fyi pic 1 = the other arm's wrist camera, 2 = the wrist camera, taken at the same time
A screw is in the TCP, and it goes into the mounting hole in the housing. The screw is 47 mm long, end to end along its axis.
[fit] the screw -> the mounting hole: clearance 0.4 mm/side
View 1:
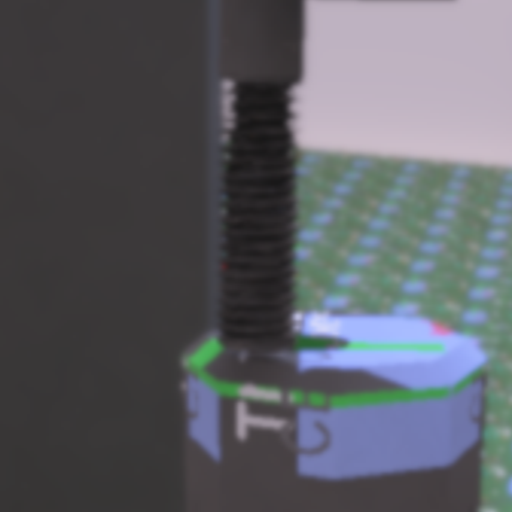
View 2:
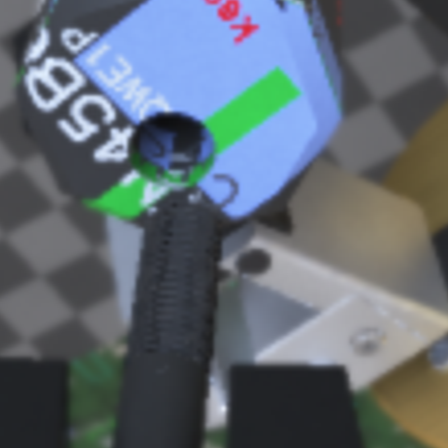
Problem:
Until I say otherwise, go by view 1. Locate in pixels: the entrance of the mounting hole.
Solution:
(307, 342)
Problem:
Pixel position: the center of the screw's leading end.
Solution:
(256, 344)
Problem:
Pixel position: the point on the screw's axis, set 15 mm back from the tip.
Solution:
(259, 185)
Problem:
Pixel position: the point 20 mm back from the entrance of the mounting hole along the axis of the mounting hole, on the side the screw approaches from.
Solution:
(309, 139)
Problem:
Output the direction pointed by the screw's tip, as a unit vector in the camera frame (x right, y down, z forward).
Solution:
[-0.04, 0.95, 0.30]
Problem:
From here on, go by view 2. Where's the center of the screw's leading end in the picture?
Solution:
(183, 231)
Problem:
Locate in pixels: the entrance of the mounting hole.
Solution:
(171, 150)
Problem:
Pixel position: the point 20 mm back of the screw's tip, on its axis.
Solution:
(168, 354)
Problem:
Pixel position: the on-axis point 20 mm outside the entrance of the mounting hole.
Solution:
(153, 272)
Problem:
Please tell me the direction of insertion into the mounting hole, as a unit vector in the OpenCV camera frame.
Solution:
[0.10, -0.58, 0.81]
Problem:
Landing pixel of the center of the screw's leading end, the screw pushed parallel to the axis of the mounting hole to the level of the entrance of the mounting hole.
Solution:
(184, 223)
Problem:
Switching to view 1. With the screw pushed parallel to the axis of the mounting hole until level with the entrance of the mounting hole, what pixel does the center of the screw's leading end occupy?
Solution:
(256, 357)
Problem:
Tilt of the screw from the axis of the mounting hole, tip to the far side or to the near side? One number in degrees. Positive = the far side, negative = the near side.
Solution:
-1
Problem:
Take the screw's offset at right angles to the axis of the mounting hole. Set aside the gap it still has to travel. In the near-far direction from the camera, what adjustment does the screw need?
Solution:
Move it farther from the camera.
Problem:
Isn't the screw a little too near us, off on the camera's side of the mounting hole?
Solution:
Yes
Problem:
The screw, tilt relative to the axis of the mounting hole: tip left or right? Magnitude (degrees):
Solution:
1 degree left
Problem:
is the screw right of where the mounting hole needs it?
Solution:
no
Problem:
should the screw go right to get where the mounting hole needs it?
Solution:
yes
